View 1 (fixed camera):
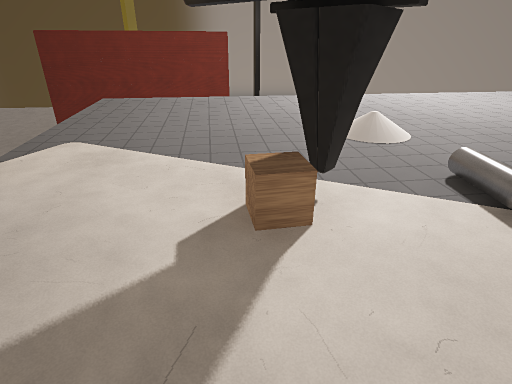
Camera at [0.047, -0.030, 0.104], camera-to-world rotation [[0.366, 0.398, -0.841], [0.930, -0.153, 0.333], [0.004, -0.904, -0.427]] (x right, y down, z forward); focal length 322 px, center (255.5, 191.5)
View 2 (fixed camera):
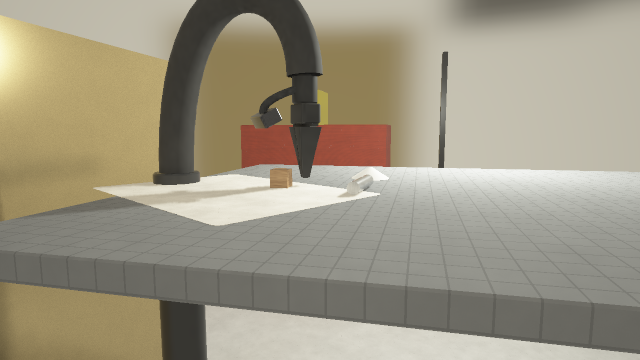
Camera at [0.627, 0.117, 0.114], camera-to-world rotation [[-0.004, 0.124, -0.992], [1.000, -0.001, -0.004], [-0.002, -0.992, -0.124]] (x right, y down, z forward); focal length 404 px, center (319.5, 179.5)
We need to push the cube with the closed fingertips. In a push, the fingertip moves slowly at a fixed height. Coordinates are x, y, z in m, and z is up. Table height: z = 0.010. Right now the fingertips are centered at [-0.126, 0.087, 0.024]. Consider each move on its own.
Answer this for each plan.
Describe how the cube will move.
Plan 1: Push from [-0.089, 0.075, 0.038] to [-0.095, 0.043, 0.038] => It slides, and turns clockwise by about 40° (seen from above).
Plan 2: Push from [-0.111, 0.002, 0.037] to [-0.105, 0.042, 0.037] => It slides along with almost no turn.
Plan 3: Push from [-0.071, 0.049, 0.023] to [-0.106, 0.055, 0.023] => It slides, and turns counterclockwise by about 50° (seen from above).
